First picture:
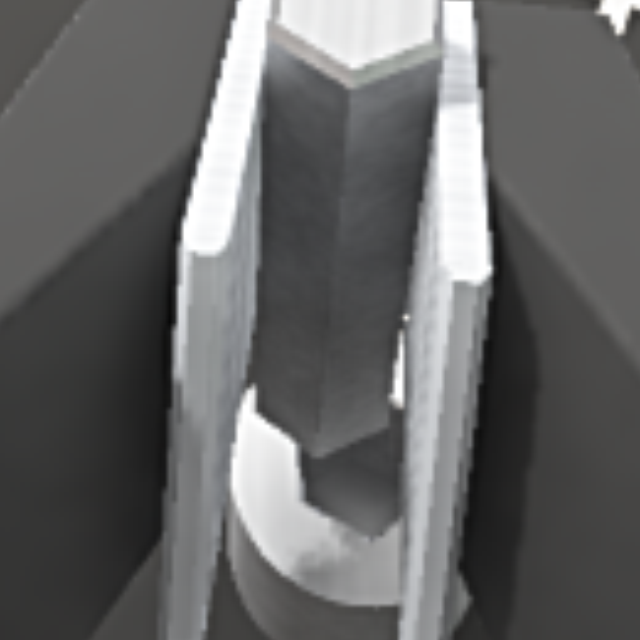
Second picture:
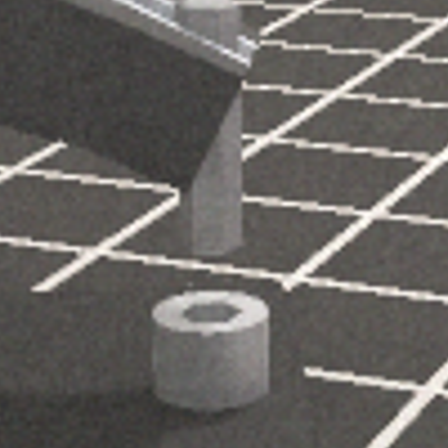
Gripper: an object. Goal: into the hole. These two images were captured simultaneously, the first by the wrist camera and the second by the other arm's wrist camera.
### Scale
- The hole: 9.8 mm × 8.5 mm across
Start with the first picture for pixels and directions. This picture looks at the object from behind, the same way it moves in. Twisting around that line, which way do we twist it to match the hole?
Counterclockwise.

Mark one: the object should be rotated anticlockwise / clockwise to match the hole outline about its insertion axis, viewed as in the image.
anticlockwise

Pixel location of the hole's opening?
[365, 458]

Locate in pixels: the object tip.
[322, 384]

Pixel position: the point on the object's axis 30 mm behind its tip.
[349, 103]

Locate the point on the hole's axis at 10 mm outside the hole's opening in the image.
[374, 387]

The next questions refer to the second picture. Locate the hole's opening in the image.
[210, 311]

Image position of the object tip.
[212, 247]

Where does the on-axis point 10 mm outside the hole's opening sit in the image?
[208, 249]

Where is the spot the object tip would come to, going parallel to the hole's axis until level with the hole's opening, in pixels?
[213, 304]

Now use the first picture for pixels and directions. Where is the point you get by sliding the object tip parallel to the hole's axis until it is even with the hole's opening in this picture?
[316, 451]
